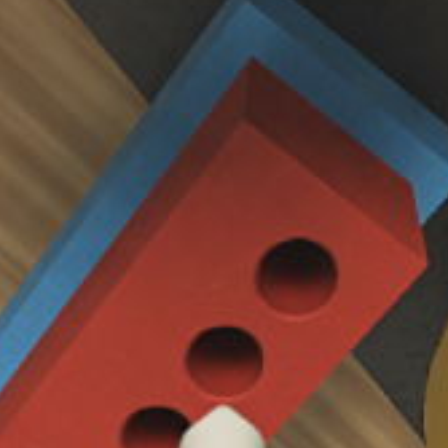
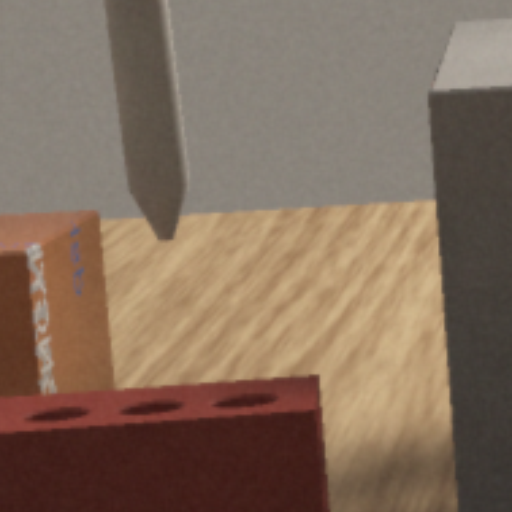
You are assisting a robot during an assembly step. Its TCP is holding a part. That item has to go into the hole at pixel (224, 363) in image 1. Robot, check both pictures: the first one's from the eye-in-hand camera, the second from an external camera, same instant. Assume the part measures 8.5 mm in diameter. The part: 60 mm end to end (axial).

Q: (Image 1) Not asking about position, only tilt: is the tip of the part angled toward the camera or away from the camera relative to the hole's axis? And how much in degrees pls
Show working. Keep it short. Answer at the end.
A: If it were straight, the part would be seen about 26° from end-on
It's seen about 30° from end-on
Its back end leans 30 - 26 = 4° away from the camera, so its tip points toward the camera
Answer: 4 degrees toward
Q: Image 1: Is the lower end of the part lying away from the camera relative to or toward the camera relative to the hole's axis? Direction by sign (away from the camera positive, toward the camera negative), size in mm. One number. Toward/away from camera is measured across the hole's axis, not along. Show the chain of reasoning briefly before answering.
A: Image 1: tip at (223, 415), hole at (224, 363)
Image 2: tip at (166, 239), hole at (149, 407)
Let g be the gap along the axis, d the offset away from image 1's camera, and s the offset to the right in image 1
s ≈ 0.4 mm
In image 1 it looks 5.1 mm out along the axis: 0.41 g + 0.91 d = 5.1
In image 2 it looks 22.8 mm out along the axis: 0.98 g - 0.09 d - 0.17 s = 22.8
Solving: g = 22.9 mm, d = -4.7 mm
Answer: -4.7
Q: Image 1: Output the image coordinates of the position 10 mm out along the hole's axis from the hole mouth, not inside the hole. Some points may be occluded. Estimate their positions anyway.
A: (220, 401)
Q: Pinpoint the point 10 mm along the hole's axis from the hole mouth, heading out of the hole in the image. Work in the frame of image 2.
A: (143, 336)
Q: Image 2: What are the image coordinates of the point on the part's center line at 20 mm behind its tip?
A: (148, 96)
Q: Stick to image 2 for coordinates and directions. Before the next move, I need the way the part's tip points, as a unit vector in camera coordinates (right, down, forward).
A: [0.10, 0.97, 0.23]
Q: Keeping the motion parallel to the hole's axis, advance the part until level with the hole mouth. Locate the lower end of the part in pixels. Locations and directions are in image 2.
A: (180, 402)
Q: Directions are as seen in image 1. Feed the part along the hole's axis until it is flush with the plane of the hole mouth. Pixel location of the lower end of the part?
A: (232, 327)
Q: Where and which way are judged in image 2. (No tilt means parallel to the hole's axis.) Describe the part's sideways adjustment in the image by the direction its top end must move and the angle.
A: Right, 2°
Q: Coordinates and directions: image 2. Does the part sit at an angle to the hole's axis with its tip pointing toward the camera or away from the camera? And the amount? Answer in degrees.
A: 4 degrees away
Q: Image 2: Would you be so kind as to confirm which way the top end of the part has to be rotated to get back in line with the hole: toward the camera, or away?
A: Away
